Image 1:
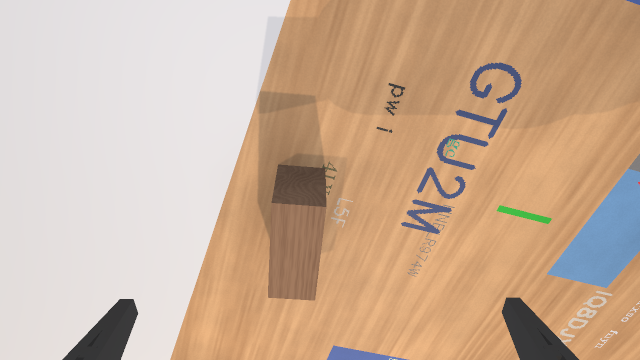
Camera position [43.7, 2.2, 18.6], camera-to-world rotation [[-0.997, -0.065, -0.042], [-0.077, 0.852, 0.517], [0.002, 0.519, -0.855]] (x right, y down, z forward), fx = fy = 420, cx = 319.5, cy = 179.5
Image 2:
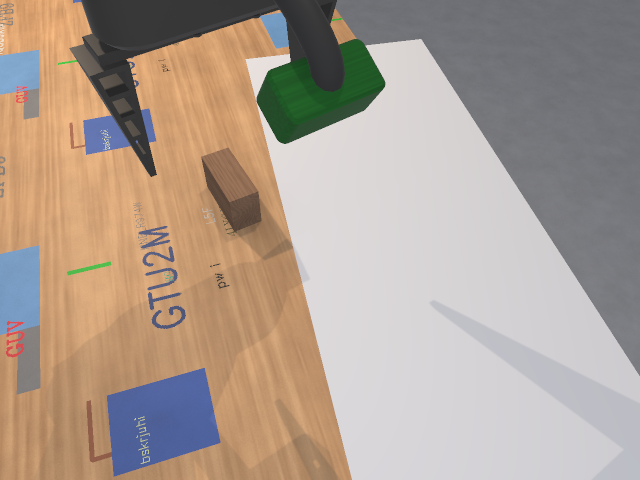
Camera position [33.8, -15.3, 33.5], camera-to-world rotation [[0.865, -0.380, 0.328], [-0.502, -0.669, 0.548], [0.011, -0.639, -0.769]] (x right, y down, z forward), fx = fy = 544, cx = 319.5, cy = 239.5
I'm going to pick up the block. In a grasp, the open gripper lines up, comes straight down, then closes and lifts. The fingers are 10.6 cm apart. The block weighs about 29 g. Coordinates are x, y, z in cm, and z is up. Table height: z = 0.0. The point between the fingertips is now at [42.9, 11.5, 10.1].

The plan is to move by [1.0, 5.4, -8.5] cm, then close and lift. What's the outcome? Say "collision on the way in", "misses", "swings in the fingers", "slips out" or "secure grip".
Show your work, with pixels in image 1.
Open fingertips: [191, 252] and [393, 251]
Their height above the table: 1.7 cm
Way in: clear.
The fingers overlap it by 1.8 cm from their tips.
Width at the pads: 2.4 cm
Once gripped, the pads press on it about 5° from head-on.
Weight: about 29 g
Center of mass: [296, 232], 1.3 cm horizontally from the middle of where it's gripped
The pads can hold that.
Answer: secure grip

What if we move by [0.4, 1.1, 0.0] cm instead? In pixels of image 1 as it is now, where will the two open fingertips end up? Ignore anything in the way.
[127, 331] and [478, 330]

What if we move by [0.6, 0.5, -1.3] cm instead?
[135, 284] and [465, 283]

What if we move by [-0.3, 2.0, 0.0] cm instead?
[156, 351] and [494, 350]

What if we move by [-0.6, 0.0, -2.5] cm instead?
[180, 249] and [492, 248]

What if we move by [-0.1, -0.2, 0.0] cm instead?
[138, 301] and [509, 300]

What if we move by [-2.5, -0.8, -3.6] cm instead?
[242, 215] and [541, 214]
